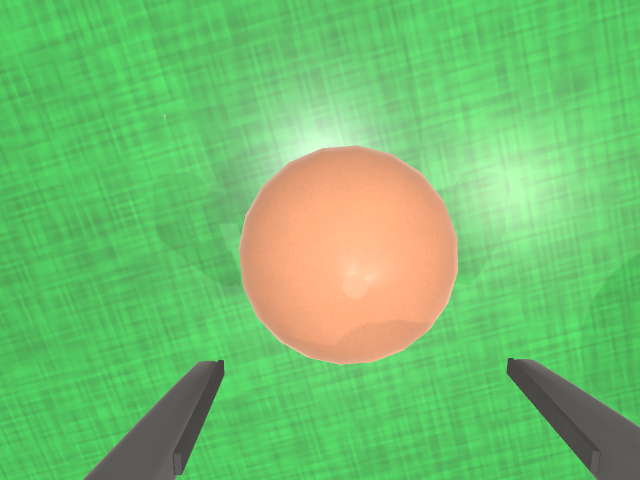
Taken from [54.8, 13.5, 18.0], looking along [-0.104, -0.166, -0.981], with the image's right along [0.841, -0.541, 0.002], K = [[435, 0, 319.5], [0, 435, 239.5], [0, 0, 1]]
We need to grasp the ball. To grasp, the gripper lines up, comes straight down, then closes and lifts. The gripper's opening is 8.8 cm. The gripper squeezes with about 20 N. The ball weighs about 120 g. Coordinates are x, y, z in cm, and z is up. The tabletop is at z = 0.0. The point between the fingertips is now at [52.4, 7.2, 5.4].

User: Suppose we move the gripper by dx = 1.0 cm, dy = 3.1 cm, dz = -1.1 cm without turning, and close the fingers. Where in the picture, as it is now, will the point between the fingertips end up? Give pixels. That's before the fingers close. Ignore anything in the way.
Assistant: [338, 259]

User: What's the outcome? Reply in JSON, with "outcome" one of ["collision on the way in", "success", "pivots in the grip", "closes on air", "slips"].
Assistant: {"outcome": "success"}

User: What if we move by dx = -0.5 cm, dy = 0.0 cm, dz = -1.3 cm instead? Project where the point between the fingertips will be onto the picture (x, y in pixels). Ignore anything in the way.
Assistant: [348, 356]

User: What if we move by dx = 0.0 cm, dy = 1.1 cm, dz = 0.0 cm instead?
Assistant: [346, 338]
